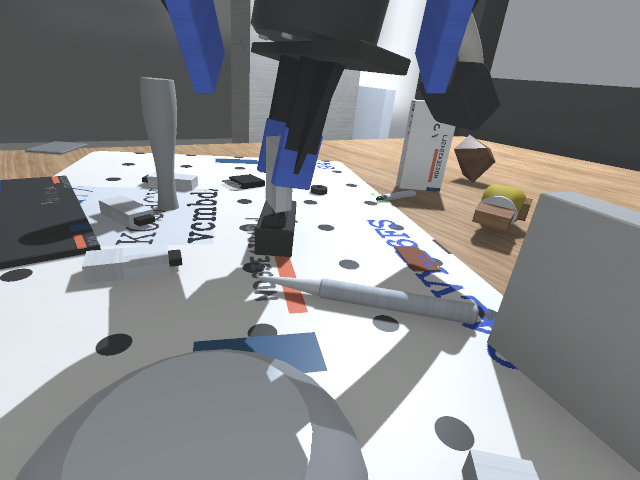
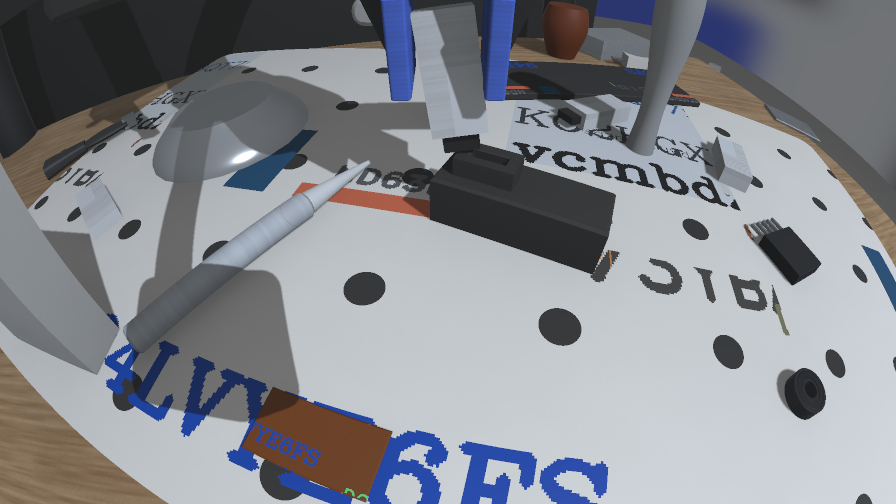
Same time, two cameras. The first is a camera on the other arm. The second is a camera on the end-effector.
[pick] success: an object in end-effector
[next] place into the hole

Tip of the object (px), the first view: (277, 214)
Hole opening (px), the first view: (276, 210)
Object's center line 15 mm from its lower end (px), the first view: (278, 192)
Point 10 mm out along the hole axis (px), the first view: (277, 195)
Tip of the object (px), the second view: (462, 148)
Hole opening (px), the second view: (489, 156)
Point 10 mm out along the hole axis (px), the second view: (492, 129)
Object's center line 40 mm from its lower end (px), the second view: (445, 27)
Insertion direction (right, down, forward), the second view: [-0.02, 0.69, 0.72]
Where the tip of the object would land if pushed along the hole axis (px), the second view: (462, 151)
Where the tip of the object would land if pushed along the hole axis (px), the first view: (277, 215)
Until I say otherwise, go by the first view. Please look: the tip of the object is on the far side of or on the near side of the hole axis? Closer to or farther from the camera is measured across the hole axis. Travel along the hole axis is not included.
Near side
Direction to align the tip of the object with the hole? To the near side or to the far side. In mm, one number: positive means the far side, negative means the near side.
9.2
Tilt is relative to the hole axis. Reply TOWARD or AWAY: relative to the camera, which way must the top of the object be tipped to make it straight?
AWAY
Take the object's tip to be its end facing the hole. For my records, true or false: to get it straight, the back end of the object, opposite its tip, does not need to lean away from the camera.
False
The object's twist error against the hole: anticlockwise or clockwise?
The twist error is anticlockwise.
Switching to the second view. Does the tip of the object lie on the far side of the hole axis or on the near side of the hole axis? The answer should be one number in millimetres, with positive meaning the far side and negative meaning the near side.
1.6
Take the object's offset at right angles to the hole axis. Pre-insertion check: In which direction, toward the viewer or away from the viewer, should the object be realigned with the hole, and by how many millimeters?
Toward the viewer, 1.6 mm
